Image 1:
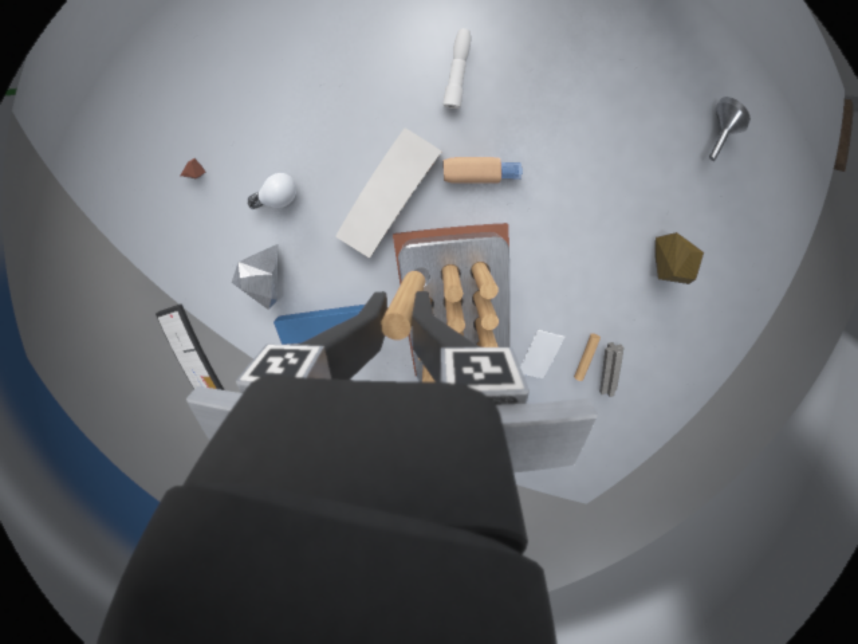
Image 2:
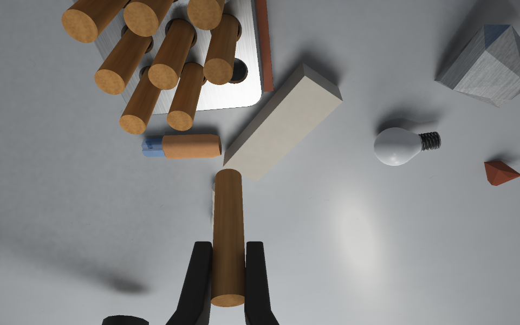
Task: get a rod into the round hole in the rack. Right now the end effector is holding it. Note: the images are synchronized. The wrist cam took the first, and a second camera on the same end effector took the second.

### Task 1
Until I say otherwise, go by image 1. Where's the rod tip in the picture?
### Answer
(414, 281)
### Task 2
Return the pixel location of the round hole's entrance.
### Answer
(420, 277)
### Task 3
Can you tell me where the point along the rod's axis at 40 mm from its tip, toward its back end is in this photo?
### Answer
(399, 318)
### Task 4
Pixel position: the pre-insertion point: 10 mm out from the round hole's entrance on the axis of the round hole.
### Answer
(420, 282)
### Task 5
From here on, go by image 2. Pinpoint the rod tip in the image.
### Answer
(228, 177)
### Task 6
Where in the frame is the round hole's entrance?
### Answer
(233, 71)
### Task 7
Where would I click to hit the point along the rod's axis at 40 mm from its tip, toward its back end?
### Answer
(228, 277)
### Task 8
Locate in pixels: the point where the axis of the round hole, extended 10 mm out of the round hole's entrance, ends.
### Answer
(232, 82)
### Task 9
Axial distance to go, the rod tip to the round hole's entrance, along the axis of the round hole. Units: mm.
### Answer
53.9 mm
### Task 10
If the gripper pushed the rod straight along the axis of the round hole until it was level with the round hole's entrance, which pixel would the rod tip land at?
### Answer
(236, 98)
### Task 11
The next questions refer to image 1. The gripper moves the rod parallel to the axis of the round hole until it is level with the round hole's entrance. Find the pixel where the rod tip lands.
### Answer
(420, 254)
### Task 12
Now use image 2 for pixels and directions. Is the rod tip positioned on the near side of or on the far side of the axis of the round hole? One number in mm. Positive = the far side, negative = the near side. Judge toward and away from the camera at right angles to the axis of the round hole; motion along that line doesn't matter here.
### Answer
15.5
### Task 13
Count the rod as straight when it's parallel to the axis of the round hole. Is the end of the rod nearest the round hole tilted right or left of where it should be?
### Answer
left
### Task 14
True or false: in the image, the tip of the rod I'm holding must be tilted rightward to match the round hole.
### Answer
True
